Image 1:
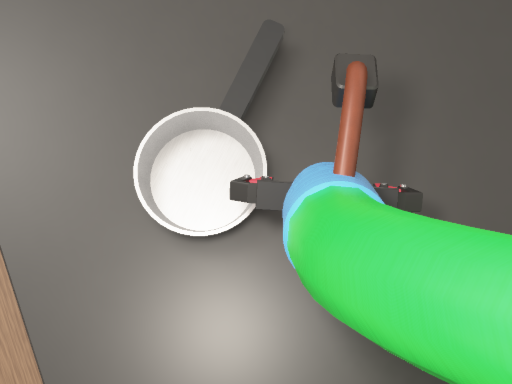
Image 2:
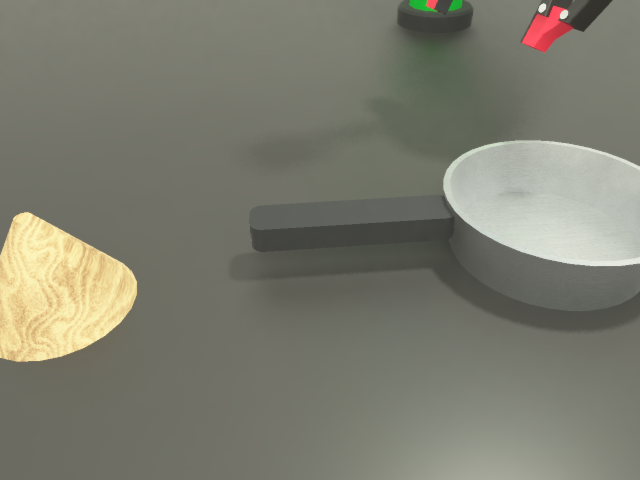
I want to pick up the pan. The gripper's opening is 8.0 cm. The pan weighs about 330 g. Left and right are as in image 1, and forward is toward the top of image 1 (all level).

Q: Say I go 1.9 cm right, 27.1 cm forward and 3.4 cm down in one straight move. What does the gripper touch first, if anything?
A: Nothing
